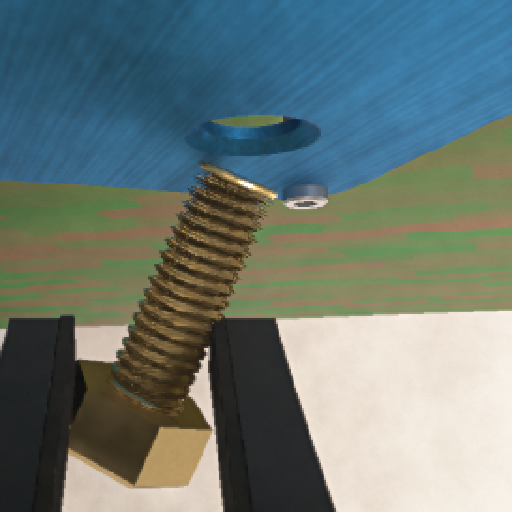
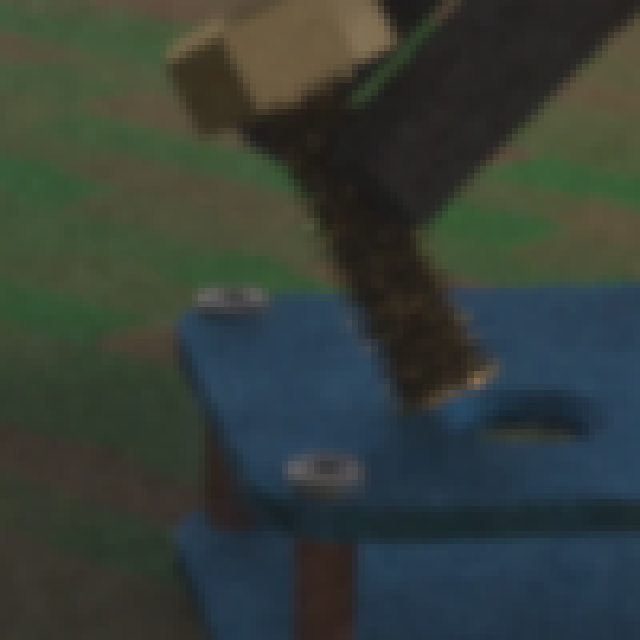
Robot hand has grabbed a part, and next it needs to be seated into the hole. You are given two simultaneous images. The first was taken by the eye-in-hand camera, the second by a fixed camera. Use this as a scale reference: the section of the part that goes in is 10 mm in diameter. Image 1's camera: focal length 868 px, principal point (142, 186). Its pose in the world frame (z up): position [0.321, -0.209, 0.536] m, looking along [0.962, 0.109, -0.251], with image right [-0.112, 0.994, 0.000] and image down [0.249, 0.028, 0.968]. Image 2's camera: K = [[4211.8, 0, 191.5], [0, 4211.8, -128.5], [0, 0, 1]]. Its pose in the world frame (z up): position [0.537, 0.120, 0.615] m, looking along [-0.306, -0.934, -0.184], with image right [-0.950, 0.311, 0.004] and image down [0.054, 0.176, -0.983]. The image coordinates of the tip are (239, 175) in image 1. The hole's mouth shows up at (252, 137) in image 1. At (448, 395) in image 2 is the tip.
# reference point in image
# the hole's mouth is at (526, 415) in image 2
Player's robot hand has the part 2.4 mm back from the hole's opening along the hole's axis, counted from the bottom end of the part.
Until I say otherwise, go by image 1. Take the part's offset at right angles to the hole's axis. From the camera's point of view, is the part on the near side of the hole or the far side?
The far side.
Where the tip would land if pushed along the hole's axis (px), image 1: (238, 155)
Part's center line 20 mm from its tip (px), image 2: (339, 175)
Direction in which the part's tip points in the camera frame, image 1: [0.39, -0.92, -0.08]
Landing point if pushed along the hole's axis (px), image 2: (448, 423)
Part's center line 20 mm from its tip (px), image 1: (169, 334)
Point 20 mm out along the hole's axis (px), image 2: (530, 180)
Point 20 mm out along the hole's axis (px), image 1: (258, 326)

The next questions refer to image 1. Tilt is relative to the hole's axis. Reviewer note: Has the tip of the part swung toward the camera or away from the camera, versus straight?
The tip has swung 17° toward the camera.

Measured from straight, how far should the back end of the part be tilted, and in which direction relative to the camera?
17°, toward the camera

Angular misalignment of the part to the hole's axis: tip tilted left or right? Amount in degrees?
Right, 25°

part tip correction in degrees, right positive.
-25

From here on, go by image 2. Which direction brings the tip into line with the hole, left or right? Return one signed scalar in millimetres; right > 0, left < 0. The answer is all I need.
6.4

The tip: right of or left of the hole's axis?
Left
